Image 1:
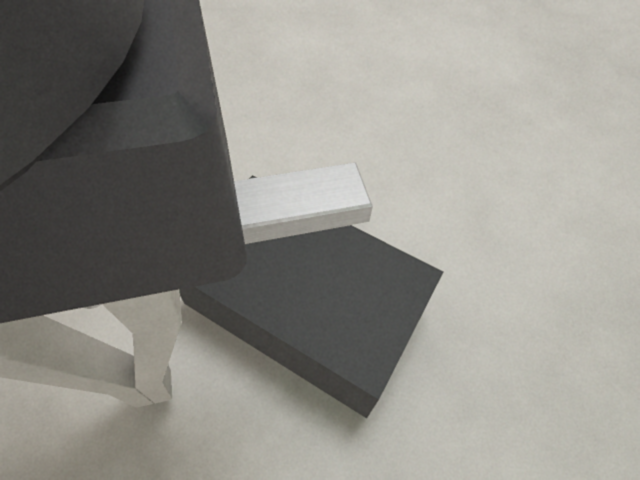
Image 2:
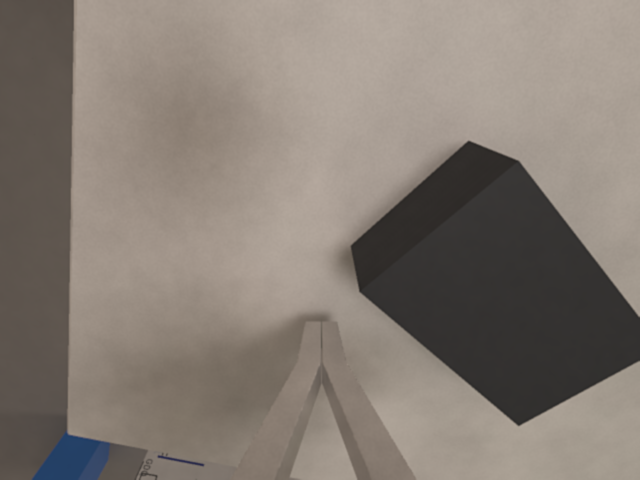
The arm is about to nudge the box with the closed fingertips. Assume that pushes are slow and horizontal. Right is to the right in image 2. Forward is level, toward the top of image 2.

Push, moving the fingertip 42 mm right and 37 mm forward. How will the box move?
It slides, and turns clockwise by about 30° (seen from above).

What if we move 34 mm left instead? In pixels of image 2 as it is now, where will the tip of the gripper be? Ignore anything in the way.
[236, 332]
